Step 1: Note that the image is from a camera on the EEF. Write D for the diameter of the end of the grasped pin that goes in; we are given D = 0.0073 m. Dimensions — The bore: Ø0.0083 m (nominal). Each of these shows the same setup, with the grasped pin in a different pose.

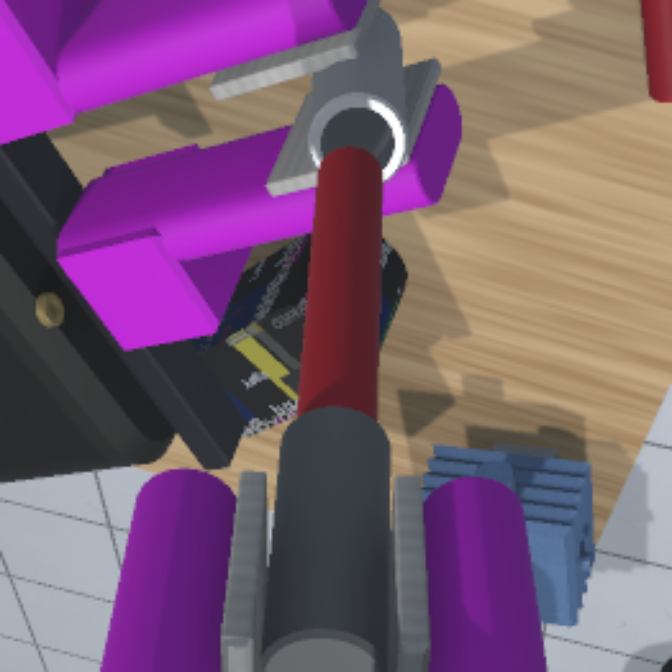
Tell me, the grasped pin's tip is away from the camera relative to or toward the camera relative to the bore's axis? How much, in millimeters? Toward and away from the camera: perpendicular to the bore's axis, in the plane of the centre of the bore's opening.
2.2 mm away

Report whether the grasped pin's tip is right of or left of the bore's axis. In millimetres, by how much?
0.8 mm left

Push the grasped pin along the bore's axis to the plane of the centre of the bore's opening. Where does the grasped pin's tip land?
(350,163)

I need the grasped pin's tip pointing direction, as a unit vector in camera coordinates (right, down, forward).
[0.05, -0.74, 0.68]

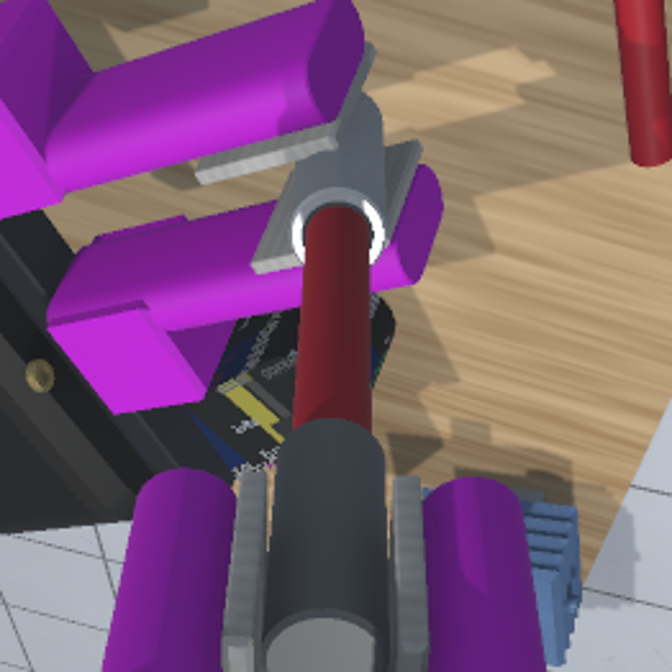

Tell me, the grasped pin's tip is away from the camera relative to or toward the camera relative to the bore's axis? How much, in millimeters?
0.0 mm

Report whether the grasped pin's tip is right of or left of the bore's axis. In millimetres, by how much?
0.0 mm

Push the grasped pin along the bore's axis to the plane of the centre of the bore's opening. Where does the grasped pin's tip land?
(337,235)

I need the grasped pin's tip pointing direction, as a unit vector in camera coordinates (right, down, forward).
[0.03, -0.65, 0.76]

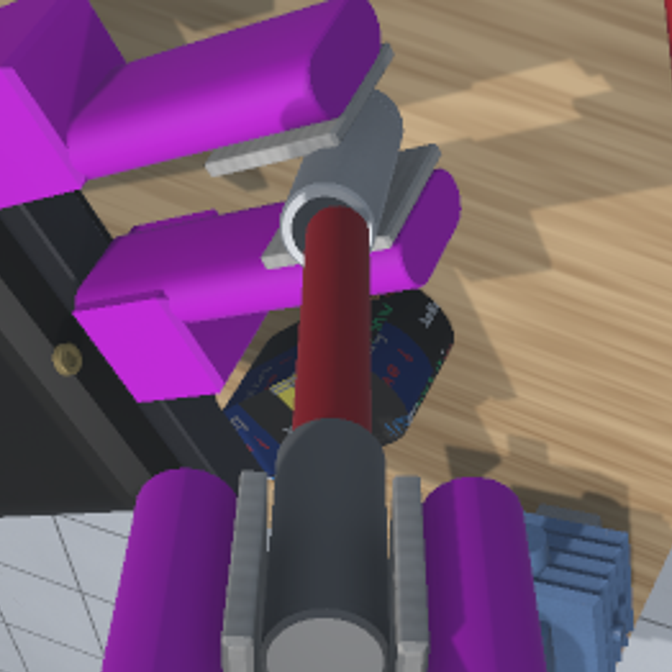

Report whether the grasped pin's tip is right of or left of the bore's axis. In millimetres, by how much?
1.3 mm right

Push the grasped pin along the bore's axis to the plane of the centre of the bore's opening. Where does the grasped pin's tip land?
(338,234)

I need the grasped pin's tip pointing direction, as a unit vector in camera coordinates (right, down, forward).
[0.03, -0.65, 0.76]

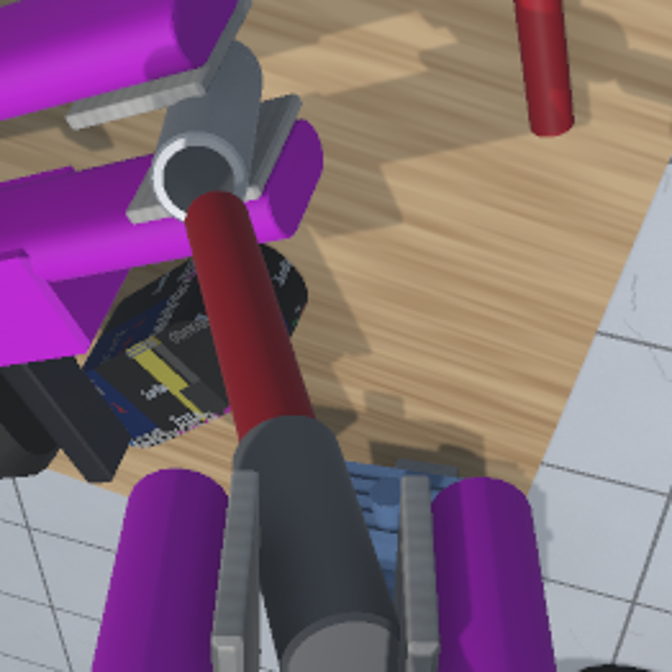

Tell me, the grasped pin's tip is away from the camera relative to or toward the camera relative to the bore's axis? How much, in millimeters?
2.0 mm away

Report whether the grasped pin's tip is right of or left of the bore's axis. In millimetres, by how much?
2.9 mm right

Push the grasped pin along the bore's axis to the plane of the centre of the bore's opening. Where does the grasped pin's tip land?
(220,203)

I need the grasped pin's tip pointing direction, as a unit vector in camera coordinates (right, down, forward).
[-0.18, -0.67, 0.72]

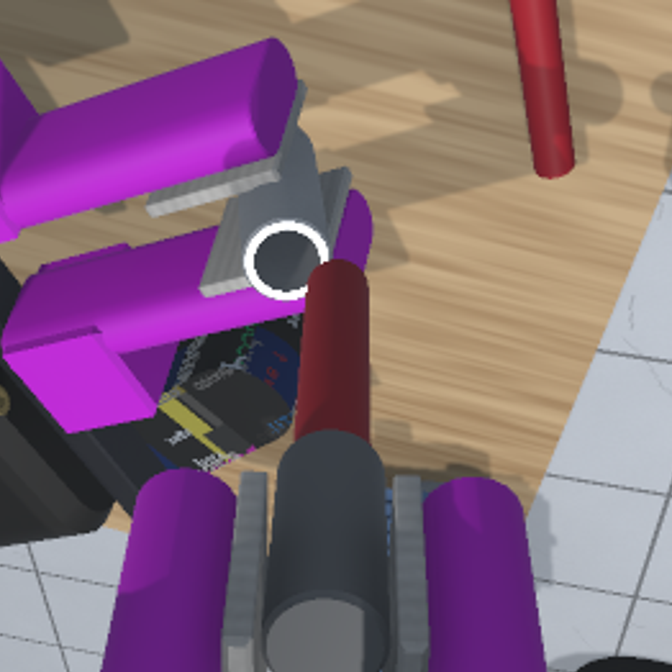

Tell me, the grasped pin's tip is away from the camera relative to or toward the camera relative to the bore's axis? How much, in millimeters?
1.4 mm toward

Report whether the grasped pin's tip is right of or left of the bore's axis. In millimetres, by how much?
5.6 mm right

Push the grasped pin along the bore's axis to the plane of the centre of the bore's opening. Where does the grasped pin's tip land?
(330,244)

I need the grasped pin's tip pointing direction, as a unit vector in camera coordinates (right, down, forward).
[0.03, -0.56, 0.83]
